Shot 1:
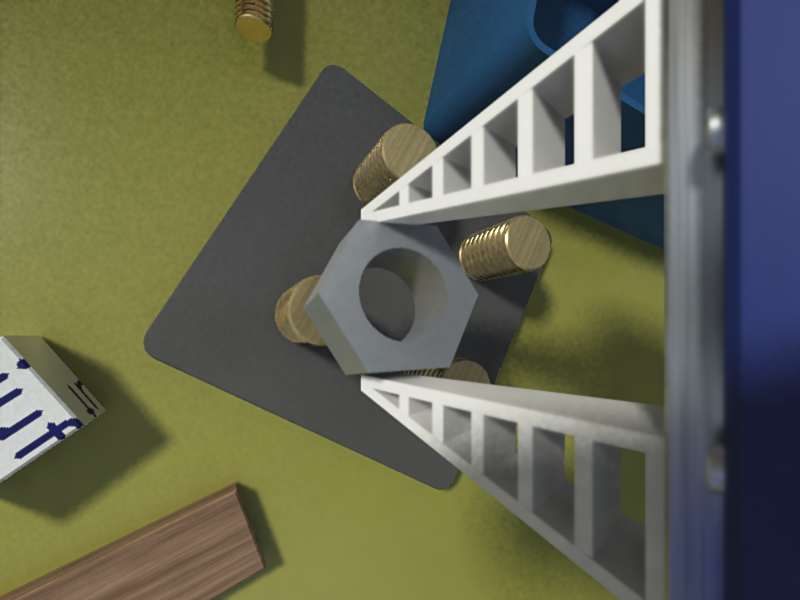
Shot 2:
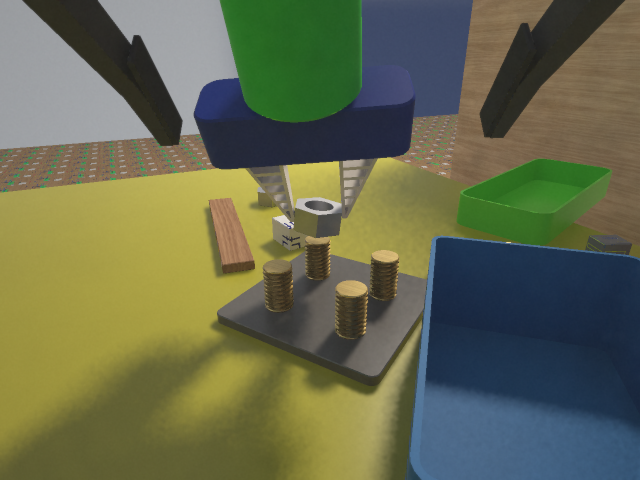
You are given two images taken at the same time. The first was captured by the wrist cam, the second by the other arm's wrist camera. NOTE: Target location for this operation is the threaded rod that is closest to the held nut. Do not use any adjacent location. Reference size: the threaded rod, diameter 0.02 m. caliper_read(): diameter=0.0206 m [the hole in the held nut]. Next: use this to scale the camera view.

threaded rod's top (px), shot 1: [324, 309]
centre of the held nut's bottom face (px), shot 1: [377, 307]
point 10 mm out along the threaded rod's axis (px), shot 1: [334, 307]
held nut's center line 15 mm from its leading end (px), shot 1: [401, 295]
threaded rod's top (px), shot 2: [317, 239]
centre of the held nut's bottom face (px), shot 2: [316, 227]
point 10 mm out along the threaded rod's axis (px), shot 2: [317, 226]
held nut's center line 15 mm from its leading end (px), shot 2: [318, 208]
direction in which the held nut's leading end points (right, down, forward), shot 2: [-0.11, 0.90, 0.41]
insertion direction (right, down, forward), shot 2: [0.00, 0.91, 0.41]
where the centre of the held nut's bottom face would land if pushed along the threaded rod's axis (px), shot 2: [316, 244]
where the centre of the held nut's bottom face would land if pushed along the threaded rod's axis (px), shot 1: [361, 310]
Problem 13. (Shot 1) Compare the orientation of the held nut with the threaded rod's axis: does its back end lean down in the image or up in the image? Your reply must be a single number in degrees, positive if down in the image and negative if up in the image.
-6
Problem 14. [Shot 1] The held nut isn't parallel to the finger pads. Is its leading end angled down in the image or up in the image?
down
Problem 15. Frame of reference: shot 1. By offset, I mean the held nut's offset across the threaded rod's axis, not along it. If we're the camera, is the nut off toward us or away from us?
away from us
